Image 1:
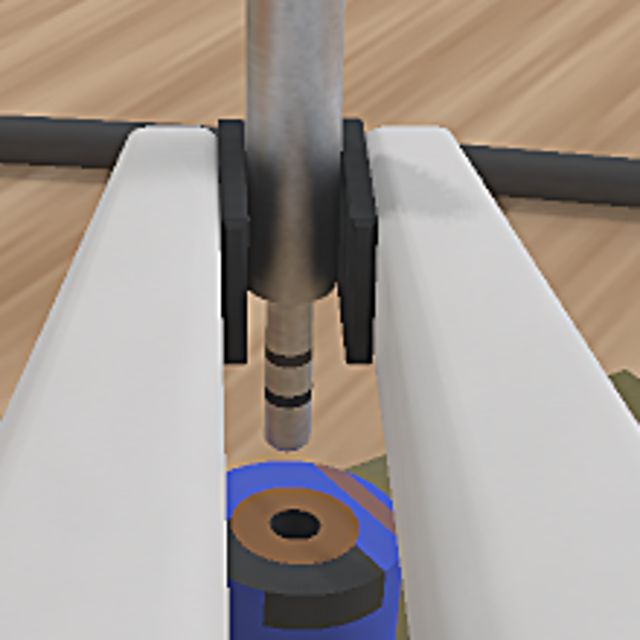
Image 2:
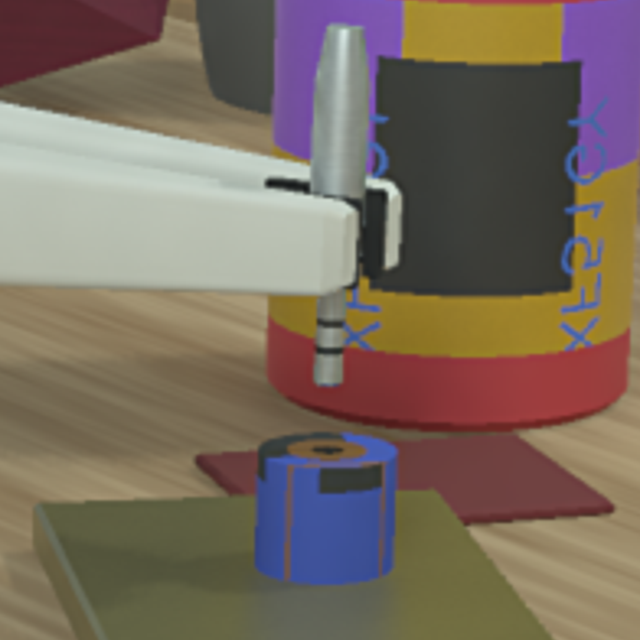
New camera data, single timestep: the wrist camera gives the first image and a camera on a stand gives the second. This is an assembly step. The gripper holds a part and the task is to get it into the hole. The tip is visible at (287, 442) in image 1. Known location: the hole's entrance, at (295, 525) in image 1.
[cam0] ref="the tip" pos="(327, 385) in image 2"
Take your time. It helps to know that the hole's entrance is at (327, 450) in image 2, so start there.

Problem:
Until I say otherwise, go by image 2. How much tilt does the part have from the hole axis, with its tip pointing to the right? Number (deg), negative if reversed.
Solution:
-1
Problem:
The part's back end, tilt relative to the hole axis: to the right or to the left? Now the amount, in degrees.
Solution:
right, 1°
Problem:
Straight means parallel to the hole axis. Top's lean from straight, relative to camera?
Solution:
2° away from the camera.
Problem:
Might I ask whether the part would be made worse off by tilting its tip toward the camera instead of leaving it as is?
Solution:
Yes
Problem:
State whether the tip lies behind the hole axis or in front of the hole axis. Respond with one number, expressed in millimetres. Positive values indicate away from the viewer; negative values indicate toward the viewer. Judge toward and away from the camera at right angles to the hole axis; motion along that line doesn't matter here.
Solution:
1.3
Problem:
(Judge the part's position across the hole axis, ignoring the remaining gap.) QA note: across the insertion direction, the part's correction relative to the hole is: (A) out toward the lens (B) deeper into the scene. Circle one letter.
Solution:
A
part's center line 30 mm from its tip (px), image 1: (294, 79)
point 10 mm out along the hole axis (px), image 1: (303, 415)
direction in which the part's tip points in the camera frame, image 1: [-0.01, 0.90, 0.44]
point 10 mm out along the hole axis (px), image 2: (330, 373)
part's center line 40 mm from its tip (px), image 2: (343, 70)
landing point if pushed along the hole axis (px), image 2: (325, 447)
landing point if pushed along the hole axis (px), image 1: (280, 530)
